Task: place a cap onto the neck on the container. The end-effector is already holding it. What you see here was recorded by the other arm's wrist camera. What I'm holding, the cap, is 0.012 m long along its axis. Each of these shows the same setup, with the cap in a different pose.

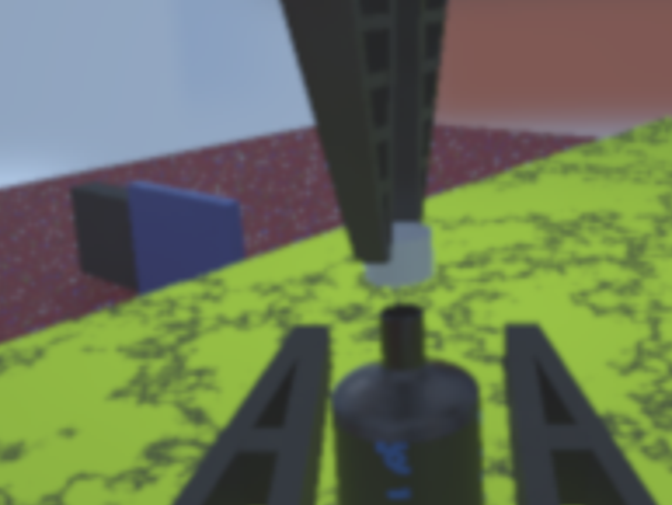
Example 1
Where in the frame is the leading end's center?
(399, 274)

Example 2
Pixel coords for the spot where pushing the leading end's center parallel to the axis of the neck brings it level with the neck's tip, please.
(401, 311)

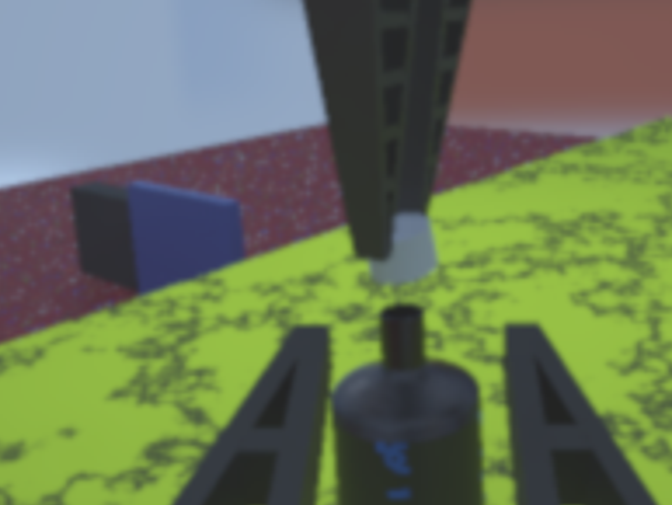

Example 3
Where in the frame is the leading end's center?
(404, 268)

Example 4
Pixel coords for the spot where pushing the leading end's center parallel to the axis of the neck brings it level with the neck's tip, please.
(406, 310)
